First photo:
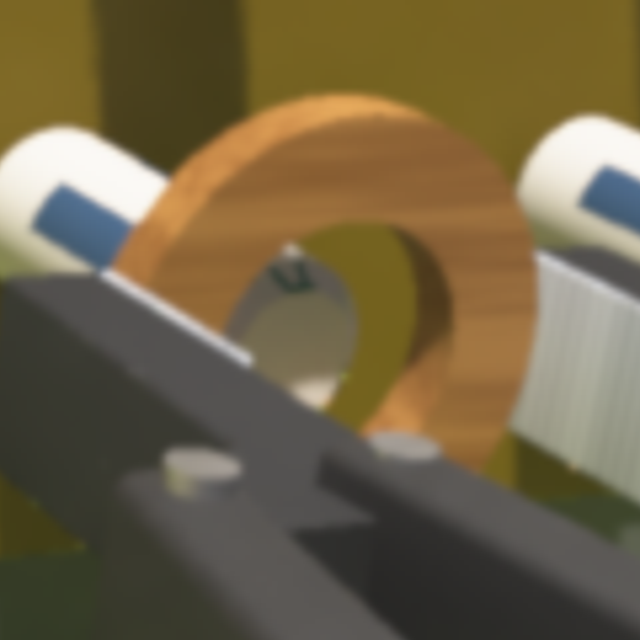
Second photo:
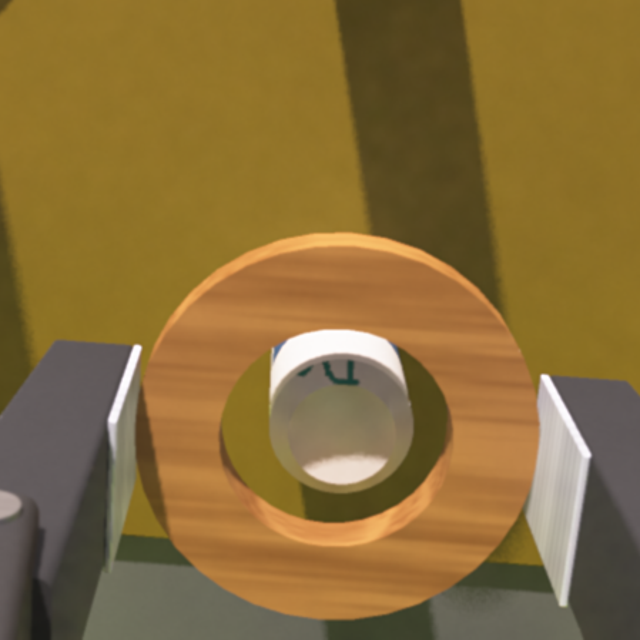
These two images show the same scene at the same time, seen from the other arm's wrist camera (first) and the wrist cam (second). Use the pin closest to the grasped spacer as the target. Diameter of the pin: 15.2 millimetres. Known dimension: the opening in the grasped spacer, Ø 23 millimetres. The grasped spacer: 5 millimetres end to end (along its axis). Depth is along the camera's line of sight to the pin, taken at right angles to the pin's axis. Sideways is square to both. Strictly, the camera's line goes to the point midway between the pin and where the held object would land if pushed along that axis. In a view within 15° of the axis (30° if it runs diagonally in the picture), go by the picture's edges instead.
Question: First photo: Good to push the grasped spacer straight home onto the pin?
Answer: Yes. It's lined up and straight, so push it straight on.
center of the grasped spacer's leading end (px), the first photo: (297, 340)
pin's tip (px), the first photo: (293, 357)
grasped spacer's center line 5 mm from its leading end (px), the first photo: (333, 361)
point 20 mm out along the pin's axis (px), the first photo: (444, 448)
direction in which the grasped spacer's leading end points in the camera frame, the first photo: [-0.50, -0.39, 0.77]
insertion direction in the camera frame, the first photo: [-0.50, -0.38, 0.78]
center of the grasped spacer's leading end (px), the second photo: (334, 421)
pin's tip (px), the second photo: (341, 434)
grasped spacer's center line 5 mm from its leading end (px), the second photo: (335, 440)
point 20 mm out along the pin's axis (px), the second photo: (350, 522)
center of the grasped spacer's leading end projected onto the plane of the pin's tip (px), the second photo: (333, 415)
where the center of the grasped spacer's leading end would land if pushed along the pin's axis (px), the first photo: (286, 333)
